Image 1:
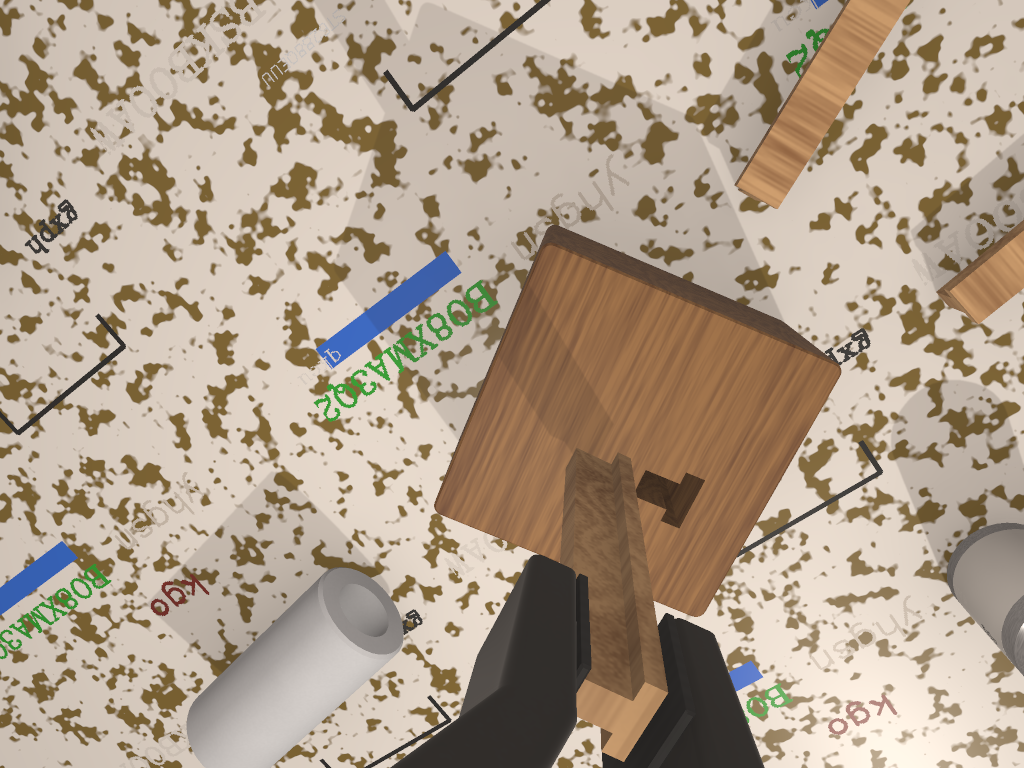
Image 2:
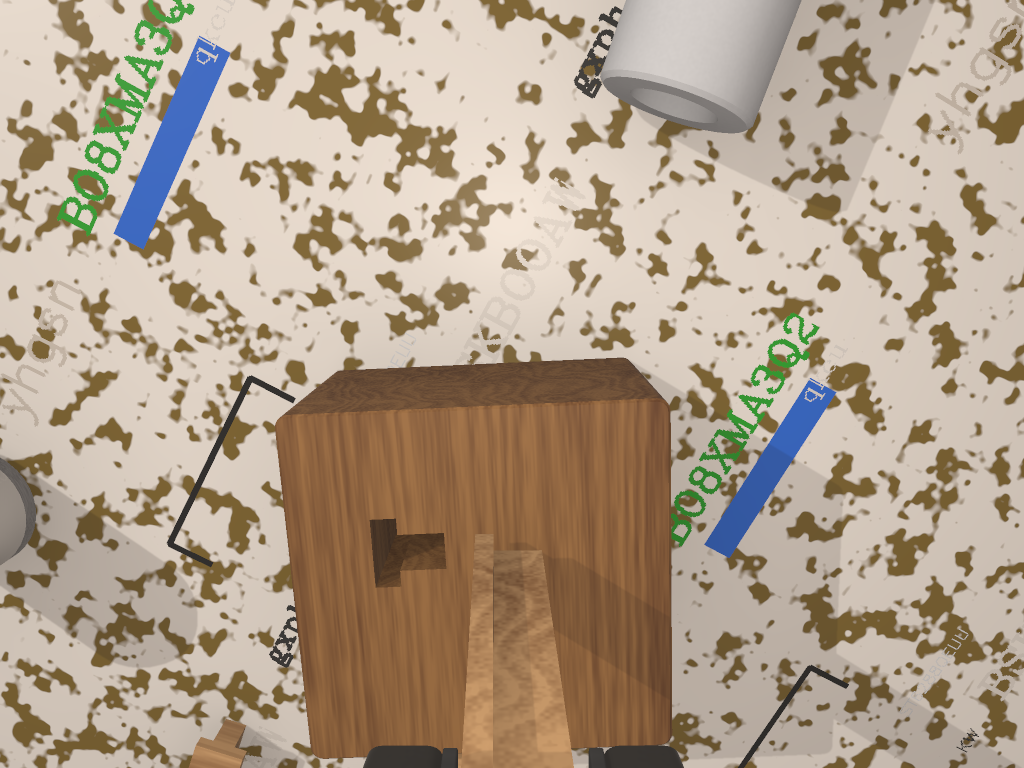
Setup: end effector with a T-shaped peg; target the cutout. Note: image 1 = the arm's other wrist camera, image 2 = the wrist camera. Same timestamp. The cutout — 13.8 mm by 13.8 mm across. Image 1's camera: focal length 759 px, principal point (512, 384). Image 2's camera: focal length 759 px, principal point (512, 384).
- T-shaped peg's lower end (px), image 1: (594, 469)
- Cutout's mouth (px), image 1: (665, 493)
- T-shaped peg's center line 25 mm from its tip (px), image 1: (596, 517)
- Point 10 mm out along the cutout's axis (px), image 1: (671, 512)
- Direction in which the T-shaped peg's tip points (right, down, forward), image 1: [0.09, -0.27, 0.96]
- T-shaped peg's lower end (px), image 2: (508, 564)
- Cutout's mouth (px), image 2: (408, 552)
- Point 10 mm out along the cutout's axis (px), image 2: (401, 576)
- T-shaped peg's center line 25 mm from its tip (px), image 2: (511, 637)
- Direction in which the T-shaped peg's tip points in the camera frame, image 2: [-0.02, -0.20, 0.98]
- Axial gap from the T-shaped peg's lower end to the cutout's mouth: 5.2 mm
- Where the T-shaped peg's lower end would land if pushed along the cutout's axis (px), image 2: (508, 552)
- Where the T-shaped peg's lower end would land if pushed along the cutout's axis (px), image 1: (594, 460)
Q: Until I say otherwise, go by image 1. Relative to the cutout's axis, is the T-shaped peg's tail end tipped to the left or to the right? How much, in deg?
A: 1° left
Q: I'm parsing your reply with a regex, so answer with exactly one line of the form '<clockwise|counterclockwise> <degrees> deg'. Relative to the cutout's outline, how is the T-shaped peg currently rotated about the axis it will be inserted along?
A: clockwise 3 deg
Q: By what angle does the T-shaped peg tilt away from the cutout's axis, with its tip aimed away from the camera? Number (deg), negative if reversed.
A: +1
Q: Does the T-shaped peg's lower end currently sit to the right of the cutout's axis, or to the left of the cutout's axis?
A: Left
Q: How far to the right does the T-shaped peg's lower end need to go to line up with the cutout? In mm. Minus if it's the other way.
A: +15.0
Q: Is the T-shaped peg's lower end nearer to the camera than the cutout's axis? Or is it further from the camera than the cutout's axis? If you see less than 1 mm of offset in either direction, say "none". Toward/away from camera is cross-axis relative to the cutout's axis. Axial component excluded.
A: Nearer
